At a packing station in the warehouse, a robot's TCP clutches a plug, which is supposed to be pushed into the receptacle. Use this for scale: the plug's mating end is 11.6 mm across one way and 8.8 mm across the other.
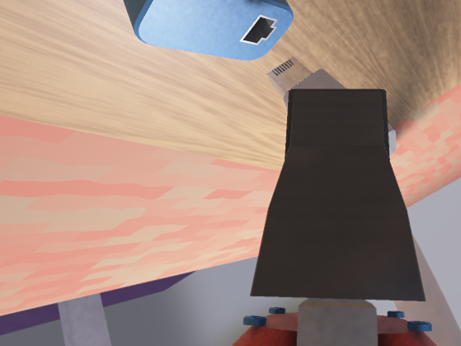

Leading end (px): (282, 70)
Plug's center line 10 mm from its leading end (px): (297, 85)
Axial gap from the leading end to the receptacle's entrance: 21 mm
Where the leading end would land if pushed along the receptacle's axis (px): (259, 28)
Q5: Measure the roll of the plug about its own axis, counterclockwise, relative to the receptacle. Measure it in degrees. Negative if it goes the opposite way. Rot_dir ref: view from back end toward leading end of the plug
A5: -42
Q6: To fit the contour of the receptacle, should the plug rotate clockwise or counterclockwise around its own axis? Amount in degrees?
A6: Counterclockwise, 42 deg
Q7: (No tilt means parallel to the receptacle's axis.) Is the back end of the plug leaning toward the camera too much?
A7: Yes
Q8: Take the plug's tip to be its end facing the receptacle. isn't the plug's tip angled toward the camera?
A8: no
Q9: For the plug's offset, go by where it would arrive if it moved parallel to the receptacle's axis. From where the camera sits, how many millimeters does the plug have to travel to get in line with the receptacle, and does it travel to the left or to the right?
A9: 1 mm, to the left
